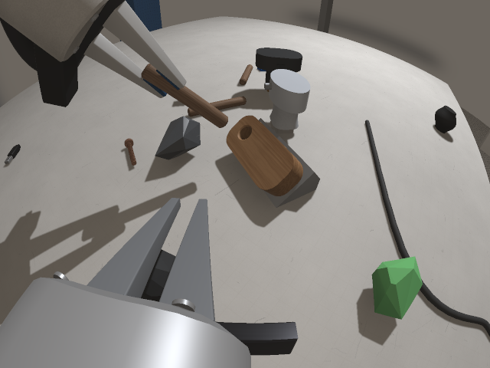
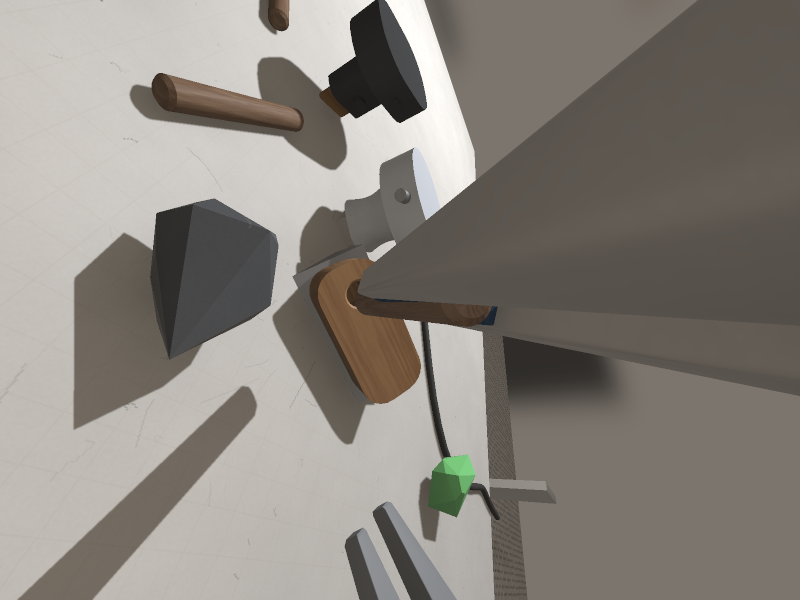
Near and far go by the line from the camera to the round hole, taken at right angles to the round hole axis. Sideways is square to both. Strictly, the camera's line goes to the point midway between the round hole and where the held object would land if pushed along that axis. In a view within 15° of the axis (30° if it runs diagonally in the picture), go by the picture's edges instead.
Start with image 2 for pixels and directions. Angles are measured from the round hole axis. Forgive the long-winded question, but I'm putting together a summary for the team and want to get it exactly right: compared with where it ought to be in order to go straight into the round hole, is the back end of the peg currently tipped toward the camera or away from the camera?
Toward
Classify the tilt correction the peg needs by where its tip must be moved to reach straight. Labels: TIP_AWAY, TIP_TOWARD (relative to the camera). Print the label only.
TIP_TOWARD
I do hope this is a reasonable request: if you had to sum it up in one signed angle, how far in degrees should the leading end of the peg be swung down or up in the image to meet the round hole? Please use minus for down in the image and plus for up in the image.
+5°
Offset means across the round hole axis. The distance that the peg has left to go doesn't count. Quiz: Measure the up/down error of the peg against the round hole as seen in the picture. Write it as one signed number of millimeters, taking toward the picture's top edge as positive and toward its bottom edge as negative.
-1.9 mm
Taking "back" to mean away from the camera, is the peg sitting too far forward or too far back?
too far forward
